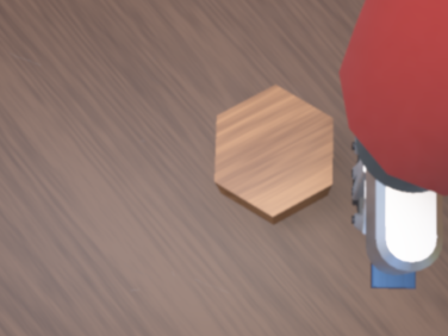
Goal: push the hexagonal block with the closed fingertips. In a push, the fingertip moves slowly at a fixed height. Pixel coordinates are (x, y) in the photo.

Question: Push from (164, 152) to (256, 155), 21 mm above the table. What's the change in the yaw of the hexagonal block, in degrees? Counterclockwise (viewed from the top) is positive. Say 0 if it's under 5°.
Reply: 0
